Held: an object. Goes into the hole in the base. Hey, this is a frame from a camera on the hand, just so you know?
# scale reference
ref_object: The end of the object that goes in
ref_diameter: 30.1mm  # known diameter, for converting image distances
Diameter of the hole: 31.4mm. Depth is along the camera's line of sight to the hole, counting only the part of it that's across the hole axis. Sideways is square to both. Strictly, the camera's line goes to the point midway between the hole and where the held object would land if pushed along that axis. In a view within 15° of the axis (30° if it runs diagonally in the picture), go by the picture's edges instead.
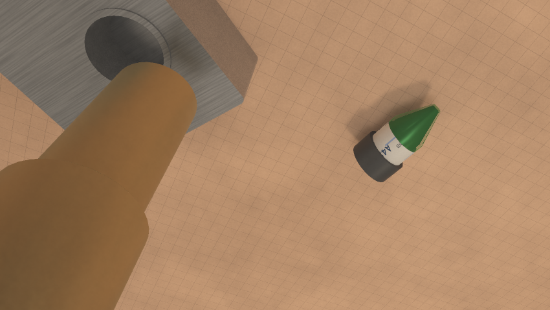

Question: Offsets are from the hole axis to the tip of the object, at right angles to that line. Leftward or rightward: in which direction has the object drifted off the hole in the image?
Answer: Rightward
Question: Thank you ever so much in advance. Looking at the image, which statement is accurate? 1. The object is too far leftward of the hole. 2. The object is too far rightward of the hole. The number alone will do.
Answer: 2
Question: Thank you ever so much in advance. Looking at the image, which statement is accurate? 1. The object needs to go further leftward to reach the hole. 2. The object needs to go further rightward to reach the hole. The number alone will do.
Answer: 1
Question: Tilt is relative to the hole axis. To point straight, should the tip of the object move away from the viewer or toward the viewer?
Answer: away
